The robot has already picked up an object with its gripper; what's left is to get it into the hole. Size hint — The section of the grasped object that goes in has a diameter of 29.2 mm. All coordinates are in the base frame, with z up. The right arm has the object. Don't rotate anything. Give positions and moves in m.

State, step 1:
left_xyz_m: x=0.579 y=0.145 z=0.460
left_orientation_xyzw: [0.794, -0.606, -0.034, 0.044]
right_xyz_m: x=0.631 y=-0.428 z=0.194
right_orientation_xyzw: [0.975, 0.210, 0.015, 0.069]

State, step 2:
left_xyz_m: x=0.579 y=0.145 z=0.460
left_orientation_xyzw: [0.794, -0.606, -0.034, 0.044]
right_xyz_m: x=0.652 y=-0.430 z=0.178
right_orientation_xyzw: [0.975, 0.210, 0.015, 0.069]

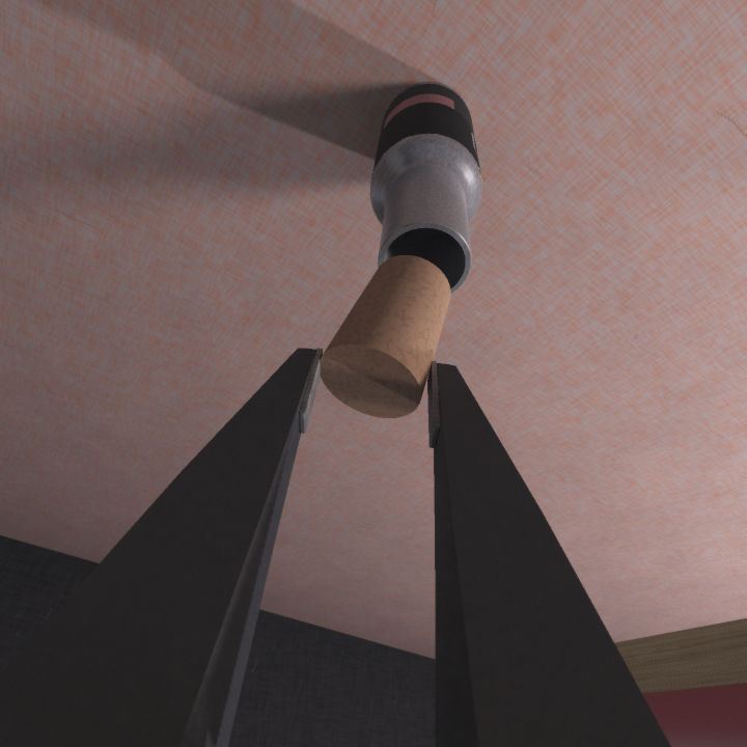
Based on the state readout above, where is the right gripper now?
x=0.652 y=-0.430 z=0.178
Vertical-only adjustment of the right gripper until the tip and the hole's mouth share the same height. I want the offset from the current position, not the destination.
x=0.000 y=0.000 z=-0.015
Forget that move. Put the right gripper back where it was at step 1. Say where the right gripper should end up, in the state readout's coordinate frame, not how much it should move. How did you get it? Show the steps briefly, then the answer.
Now at x=0.652 y=-0.430 z=0.178
Move by x=-0.021 y=0.002 z=0.016
x: 0.652 - 0.021 = 0.631
y: -0.430 + 0.002 = -0.428
z: 0.178 + 0.016 = 0.194
Answer: x=0.631 y=-0.428 z=0.194
